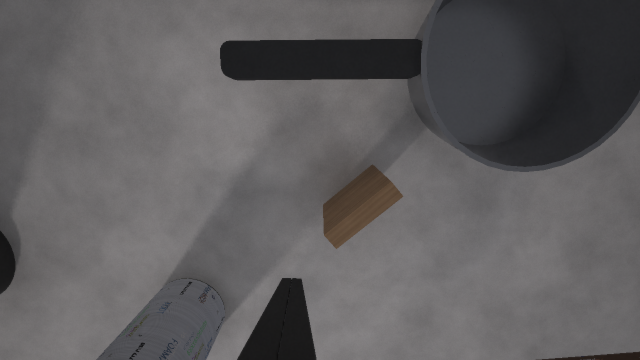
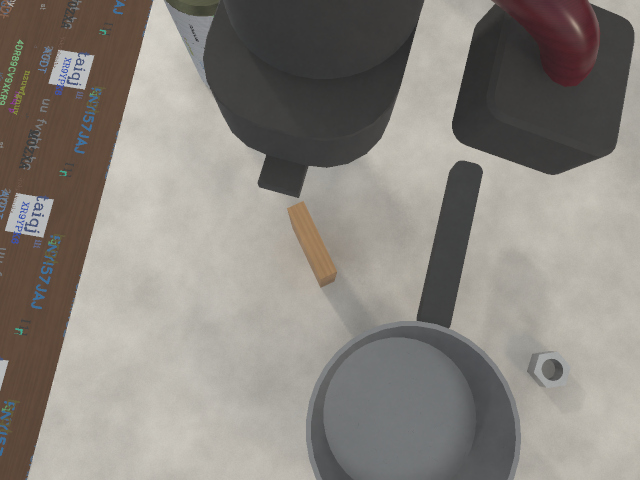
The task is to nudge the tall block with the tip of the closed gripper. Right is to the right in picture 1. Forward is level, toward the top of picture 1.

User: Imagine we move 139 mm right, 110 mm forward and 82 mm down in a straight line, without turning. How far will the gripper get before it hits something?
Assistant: All the way
